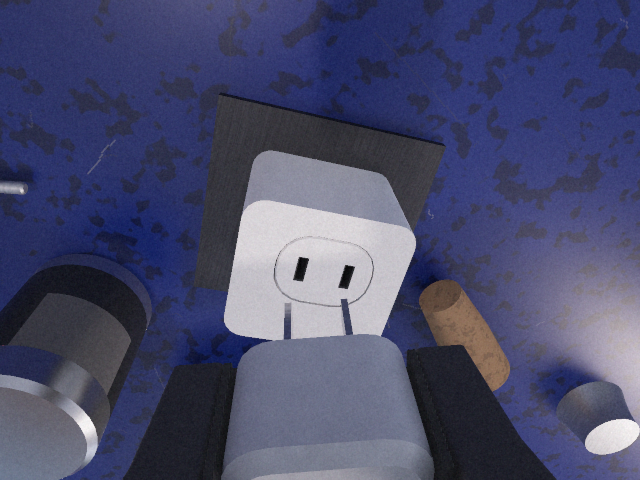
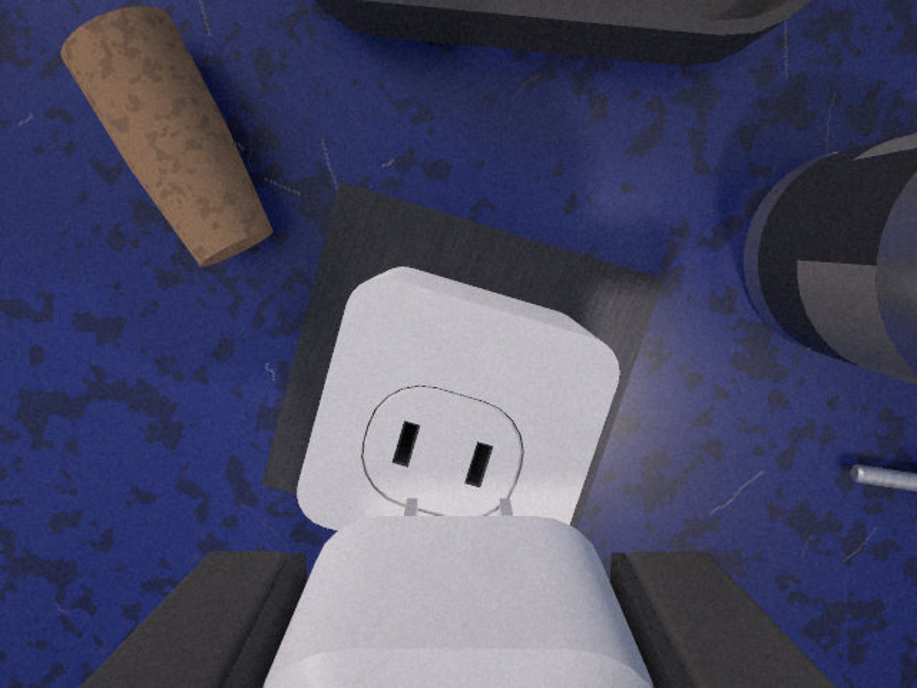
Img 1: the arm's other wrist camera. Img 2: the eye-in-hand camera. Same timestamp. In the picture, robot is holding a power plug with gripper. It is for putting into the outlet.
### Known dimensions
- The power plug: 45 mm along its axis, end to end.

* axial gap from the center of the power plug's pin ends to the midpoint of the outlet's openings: 19 mm
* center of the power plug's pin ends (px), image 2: [458, 518]
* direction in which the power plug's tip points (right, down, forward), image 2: [0.00, -0.18, 0.98]

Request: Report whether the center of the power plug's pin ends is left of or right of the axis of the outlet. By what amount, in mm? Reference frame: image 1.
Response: 3 mm left

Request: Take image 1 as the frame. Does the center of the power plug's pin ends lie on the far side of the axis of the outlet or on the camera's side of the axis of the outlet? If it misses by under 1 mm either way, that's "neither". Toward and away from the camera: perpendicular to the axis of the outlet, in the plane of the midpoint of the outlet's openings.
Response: camera's side

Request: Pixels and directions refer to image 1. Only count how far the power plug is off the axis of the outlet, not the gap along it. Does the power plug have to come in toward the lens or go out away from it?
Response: out
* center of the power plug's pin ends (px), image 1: [316, 310]
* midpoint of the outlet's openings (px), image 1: [323, 273]
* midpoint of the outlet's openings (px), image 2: [442, 454]

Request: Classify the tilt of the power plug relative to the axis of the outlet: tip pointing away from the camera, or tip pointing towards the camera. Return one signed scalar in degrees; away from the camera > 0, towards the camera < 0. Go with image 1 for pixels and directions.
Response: 1

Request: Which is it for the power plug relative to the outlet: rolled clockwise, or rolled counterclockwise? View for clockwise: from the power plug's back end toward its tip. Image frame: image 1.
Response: counterclockwise

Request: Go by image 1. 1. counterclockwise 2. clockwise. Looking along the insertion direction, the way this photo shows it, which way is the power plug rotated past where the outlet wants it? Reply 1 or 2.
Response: 1
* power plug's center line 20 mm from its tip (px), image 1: [321, 374]
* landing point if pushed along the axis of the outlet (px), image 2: [458, 470]
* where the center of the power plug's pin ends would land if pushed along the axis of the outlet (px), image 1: [313, 265]
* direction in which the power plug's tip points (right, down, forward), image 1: [-0.05, -0.48, 0.88]
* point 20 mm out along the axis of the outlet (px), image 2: [438, 502]
